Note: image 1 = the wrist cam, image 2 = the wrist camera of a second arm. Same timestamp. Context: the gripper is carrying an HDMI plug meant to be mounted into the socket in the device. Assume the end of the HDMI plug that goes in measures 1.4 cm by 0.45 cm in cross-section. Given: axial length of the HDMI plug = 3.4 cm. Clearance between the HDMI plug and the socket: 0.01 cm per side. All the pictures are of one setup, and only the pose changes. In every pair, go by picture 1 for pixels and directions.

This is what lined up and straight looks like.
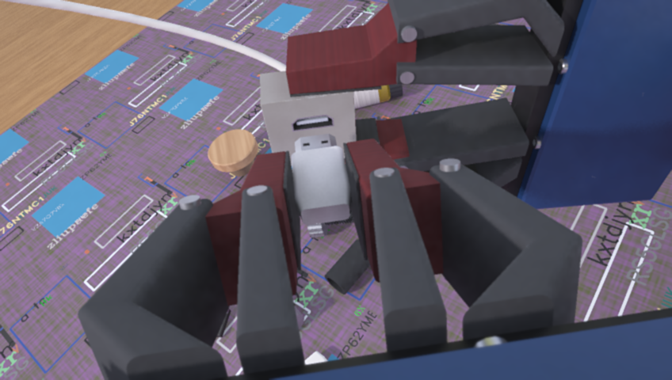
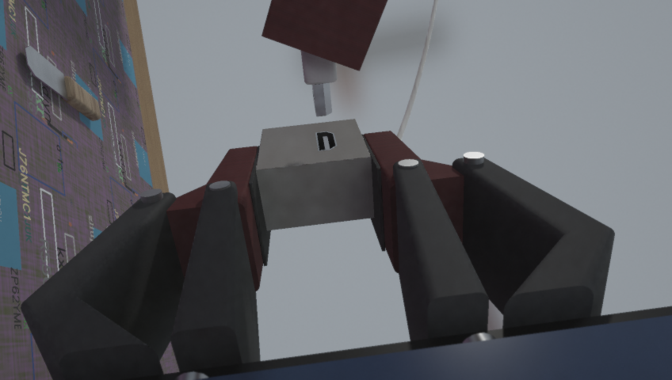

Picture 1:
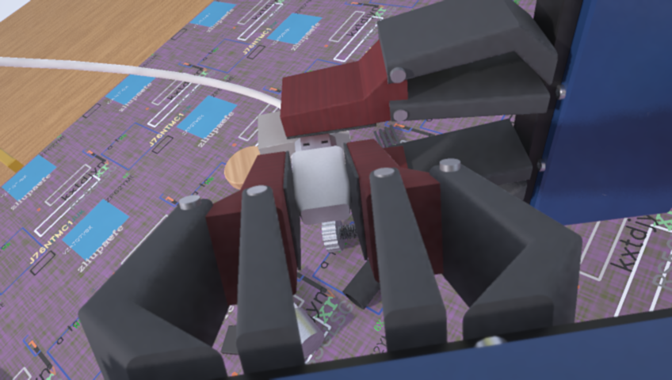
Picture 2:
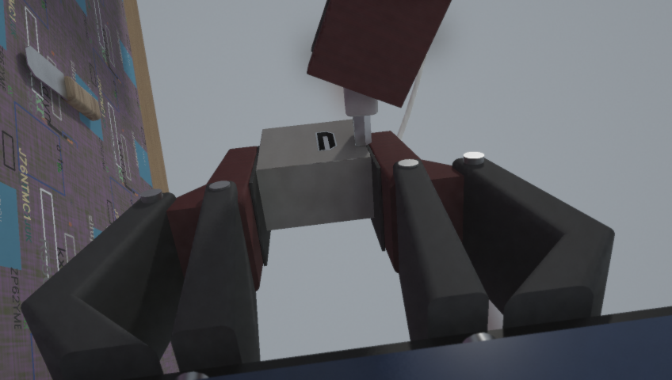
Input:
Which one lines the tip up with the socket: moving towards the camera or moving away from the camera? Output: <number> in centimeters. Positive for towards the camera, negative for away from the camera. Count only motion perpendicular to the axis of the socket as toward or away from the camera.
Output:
-1.06

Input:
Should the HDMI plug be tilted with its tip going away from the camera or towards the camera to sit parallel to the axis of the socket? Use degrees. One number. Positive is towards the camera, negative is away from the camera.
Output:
0

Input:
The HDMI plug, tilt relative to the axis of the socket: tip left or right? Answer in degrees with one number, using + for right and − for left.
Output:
0

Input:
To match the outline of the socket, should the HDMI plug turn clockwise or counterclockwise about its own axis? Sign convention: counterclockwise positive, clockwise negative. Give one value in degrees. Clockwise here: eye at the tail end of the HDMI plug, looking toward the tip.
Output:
4
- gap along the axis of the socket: 0.09 cm

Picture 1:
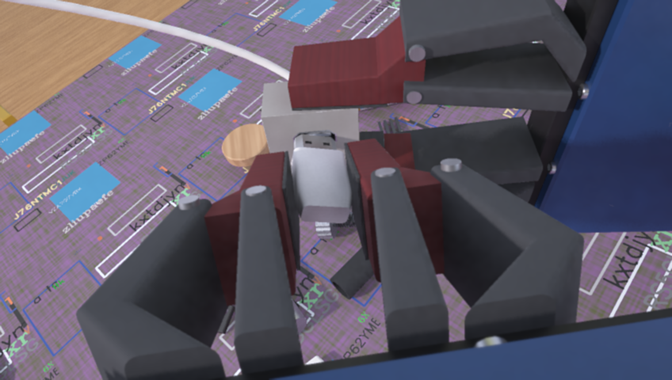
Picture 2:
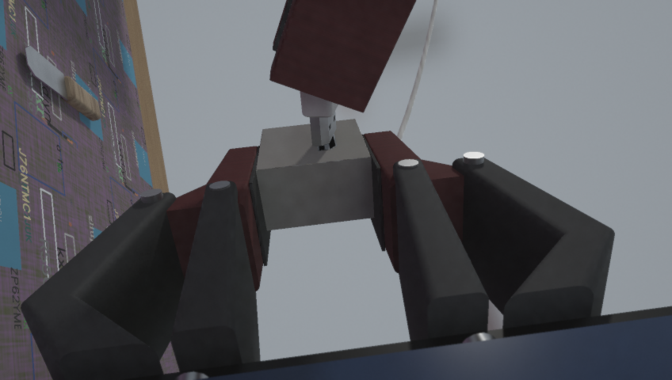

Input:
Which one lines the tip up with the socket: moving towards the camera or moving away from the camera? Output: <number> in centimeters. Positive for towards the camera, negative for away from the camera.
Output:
0.00

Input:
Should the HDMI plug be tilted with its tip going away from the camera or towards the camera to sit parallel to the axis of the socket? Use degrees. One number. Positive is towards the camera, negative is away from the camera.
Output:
1

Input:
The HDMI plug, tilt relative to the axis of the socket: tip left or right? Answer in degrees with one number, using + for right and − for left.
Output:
-4

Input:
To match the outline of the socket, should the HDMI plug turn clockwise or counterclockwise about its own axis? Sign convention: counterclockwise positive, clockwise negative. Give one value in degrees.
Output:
17
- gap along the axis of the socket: 0.14 cm

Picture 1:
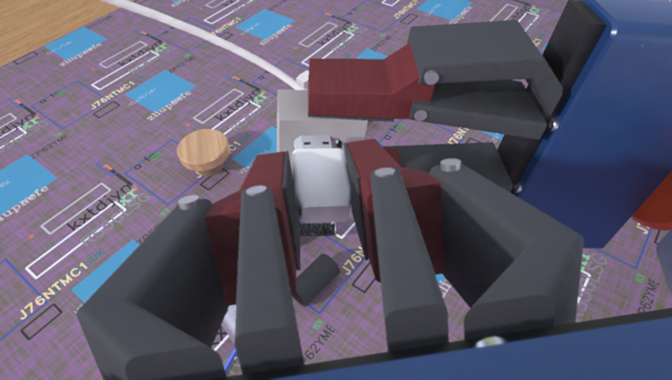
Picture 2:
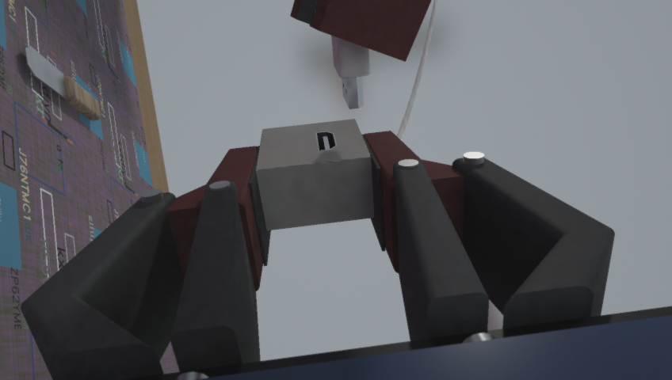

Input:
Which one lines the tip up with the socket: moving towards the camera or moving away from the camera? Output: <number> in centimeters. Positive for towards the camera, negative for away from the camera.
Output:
-1.00

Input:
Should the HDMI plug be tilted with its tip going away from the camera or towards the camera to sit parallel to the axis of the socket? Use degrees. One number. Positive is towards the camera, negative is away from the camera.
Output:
0

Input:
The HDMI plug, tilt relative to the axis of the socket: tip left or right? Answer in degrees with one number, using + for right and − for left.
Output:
0

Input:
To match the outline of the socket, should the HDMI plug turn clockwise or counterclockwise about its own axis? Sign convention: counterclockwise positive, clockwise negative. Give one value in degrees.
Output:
-1
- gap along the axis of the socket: 0.92 cm

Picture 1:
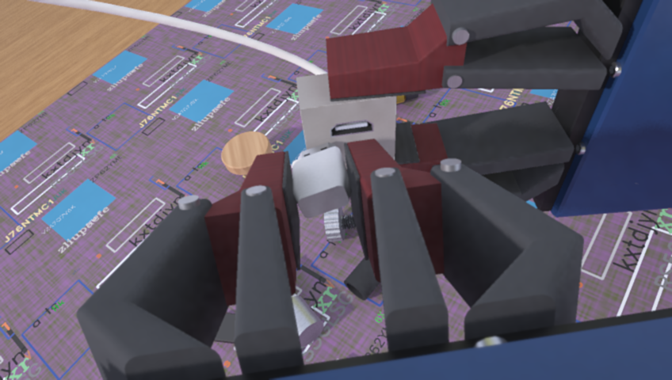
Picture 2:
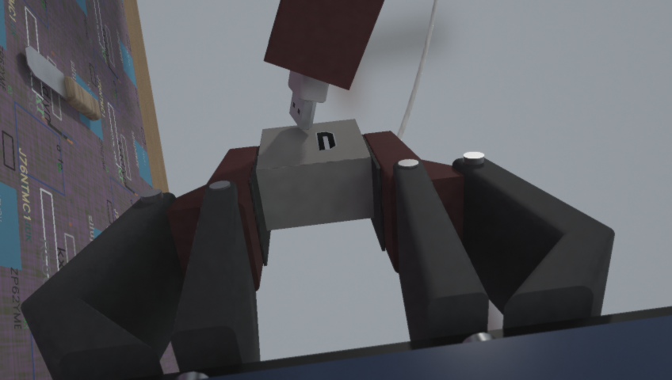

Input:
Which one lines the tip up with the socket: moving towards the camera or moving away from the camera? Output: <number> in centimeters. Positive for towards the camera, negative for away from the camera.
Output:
0.60

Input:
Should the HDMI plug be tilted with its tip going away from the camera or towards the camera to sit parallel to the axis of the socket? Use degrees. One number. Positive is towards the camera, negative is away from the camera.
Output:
17

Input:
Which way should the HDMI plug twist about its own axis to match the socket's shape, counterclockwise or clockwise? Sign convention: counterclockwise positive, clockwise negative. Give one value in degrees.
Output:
-13
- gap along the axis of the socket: 0.21 cm

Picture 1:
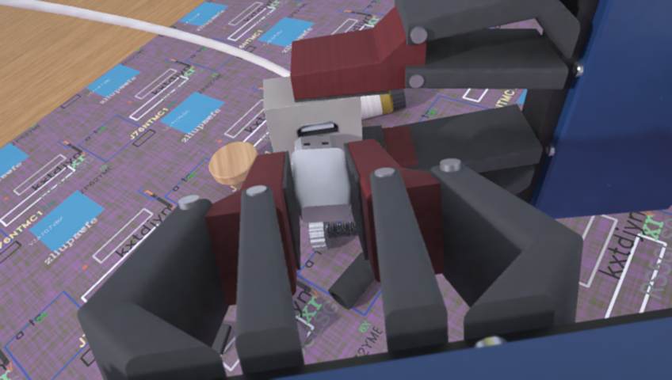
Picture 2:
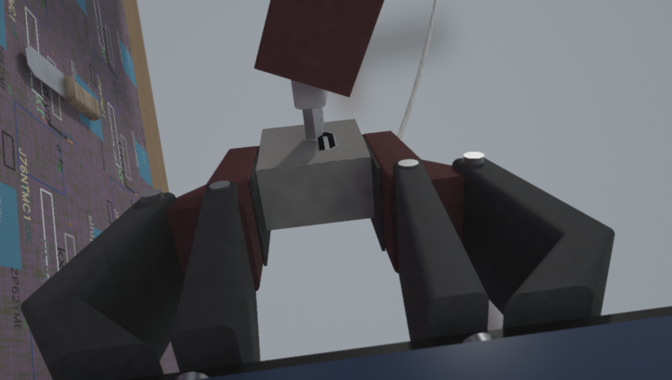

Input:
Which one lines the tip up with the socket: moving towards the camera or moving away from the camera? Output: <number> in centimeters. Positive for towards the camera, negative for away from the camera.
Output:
0.26

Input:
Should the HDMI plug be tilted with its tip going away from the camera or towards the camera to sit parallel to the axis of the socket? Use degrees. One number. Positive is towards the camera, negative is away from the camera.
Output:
0

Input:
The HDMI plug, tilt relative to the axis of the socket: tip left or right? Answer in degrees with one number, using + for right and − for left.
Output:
0

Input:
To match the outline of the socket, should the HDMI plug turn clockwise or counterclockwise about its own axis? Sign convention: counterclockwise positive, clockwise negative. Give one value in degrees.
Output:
7
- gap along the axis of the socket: 0.29 cm
